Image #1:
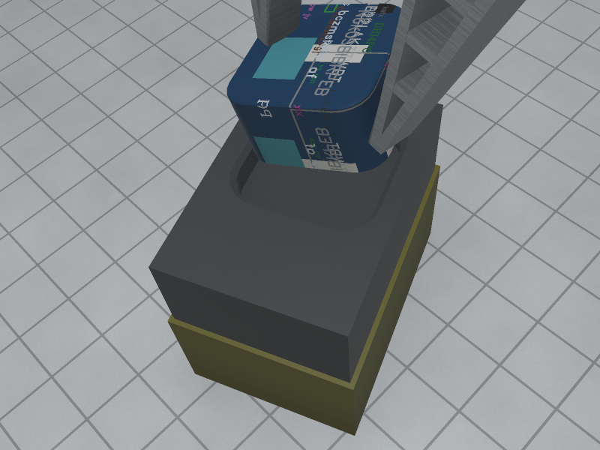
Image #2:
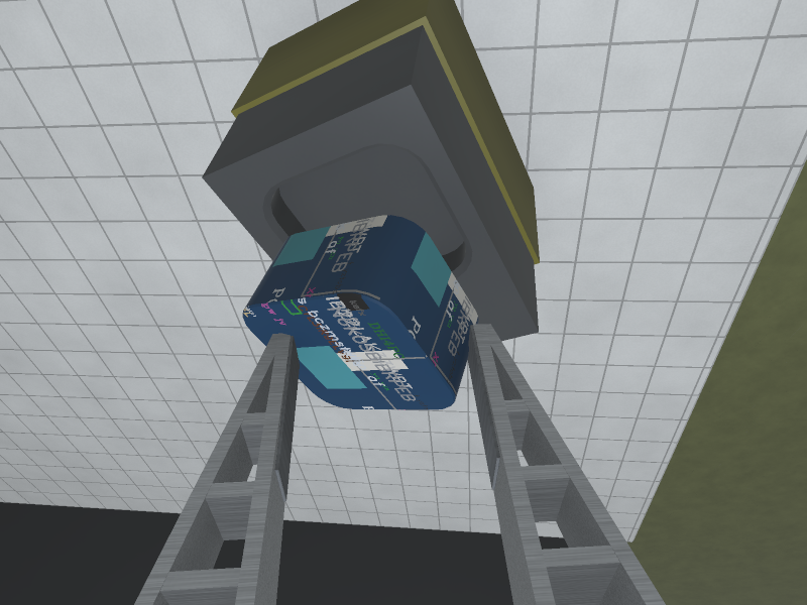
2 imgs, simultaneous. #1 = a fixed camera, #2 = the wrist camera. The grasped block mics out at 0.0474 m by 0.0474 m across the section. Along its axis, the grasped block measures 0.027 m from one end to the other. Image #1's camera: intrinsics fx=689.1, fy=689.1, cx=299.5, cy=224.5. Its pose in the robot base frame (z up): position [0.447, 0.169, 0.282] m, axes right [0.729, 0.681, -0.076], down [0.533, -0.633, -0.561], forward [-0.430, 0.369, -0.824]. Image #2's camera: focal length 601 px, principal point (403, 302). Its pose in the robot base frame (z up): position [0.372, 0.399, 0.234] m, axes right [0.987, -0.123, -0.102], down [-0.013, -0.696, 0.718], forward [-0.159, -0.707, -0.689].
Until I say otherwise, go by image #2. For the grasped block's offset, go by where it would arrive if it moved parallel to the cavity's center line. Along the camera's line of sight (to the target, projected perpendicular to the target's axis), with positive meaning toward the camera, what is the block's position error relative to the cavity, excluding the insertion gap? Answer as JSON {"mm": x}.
{"mm": 4.2}
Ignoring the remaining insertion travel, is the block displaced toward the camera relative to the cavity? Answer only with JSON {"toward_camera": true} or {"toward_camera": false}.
{"toward_camera": true}
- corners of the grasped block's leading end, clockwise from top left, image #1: (300, 67), (424, 71), (380, 175), (247, 161)
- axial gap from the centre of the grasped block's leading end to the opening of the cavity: 24.8 mm
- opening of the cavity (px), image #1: (319, 156)
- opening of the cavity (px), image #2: (369, 234)
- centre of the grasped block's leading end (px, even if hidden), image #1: (336, 116)
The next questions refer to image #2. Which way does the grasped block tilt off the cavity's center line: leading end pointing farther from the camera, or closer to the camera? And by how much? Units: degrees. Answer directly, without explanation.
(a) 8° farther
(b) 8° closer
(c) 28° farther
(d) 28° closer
b
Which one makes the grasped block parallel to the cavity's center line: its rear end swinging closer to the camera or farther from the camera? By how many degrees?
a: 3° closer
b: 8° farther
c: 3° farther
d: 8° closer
d
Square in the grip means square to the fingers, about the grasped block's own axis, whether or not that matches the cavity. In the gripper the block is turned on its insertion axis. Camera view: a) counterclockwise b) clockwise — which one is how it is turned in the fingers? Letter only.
a
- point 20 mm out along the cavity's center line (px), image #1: (316, 118)
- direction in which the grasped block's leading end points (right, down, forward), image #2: [0.31, -0.75, 0.58]
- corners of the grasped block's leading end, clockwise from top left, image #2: (274, 238), (412, 209), (487, 330), (359, 339)
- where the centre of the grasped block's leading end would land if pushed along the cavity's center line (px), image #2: (391, 229)
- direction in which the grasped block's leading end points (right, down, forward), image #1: [0.29, 0.61, 0.74]
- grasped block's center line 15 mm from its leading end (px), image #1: (325, 81)
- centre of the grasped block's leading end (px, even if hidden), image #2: (381, 284)
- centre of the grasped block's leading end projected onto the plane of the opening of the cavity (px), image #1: (339, 163)
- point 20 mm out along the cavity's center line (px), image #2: (359, 278)
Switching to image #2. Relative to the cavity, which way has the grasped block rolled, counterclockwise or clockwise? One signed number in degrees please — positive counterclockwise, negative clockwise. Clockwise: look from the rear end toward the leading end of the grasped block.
1
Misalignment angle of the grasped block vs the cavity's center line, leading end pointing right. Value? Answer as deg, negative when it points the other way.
11
